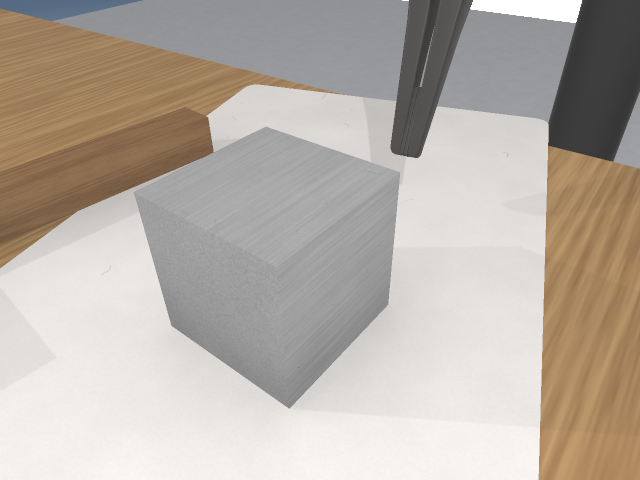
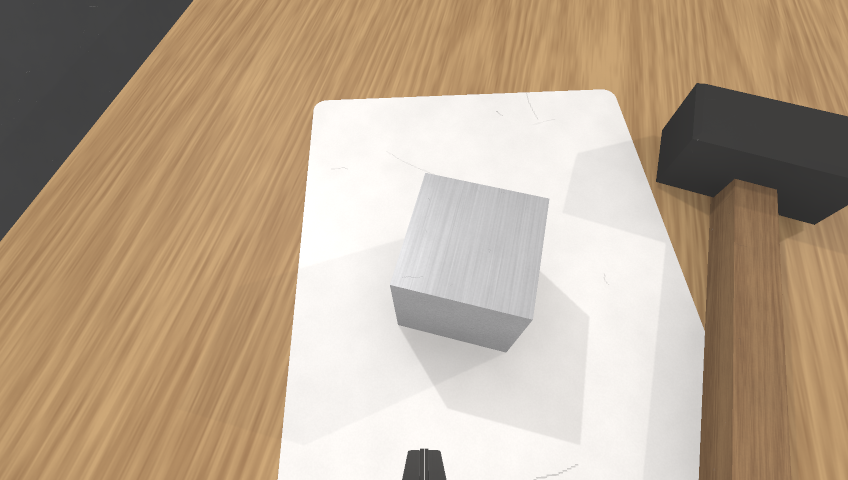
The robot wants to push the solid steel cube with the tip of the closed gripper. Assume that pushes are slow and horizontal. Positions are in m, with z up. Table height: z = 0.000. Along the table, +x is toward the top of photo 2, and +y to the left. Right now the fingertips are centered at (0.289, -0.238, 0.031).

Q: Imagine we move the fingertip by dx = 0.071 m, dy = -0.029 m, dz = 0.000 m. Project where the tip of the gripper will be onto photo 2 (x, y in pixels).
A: (486, 285)

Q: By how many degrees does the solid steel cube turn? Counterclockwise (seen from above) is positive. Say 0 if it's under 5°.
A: 19

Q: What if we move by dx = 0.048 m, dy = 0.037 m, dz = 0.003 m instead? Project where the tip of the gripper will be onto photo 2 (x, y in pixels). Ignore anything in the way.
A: (339, 331)

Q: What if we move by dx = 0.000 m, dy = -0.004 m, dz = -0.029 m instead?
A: (433, 457)

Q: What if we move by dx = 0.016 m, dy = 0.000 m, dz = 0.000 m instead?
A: (424, 412)

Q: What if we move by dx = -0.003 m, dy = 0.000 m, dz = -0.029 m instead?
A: (424, 465)
